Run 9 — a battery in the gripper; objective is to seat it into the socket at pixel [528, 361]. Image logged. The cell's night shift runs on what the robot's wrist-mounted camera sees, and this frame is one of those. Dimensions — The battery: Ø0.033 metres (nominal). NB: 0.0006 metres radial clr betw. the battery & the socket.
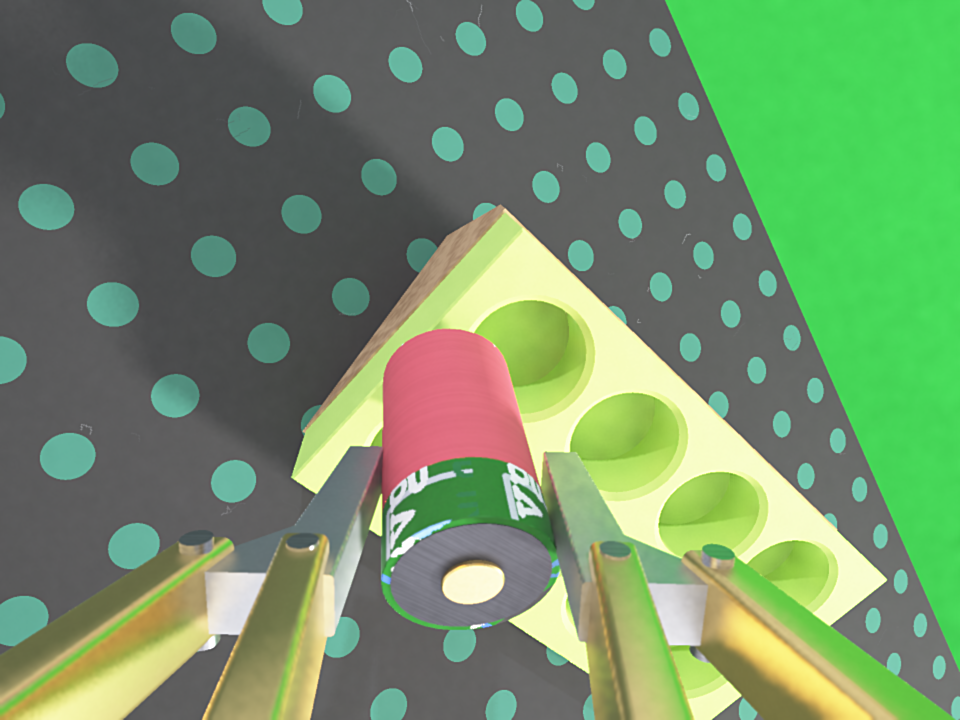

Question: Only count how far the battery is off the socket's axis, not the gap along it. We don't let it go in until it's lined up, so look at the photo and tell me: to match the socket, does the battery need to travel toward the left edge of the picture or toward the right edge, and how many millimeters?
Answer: Toward the right edge, 22.6 mm
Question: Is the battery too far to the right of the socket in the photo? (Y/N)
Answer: N
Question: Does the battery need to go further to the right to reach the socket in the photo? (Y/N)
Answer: Y
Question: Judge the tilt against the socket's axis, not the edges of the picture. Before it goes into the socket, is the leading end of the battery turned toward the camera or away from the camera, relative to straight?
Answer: toward
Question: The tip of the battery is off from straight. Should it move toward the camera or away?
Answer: away
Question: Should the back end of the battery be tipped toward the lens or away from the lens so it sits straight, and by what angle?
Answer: Toward the lens, 13°
